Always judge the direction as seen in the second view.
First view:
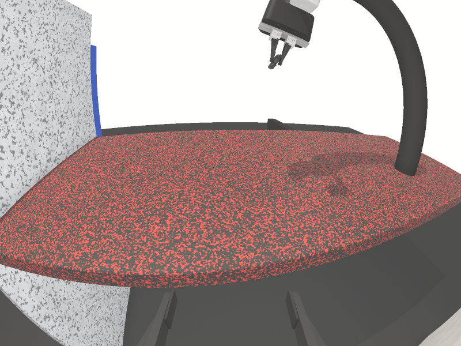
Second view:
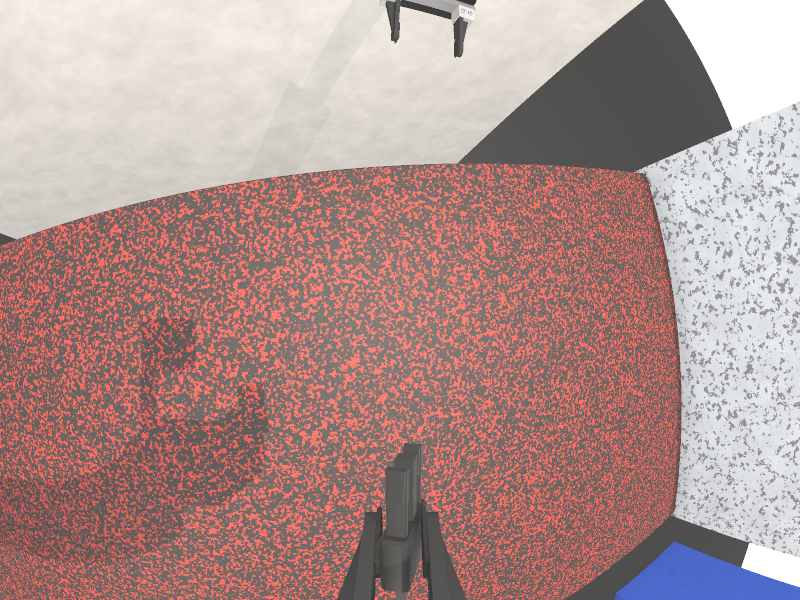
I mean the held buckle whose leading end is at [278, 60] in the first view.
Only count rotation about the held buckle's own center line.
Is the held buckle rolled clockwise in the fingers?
Yes
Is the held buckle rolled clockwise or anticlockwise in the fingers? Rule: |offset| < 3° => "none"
Clockwise
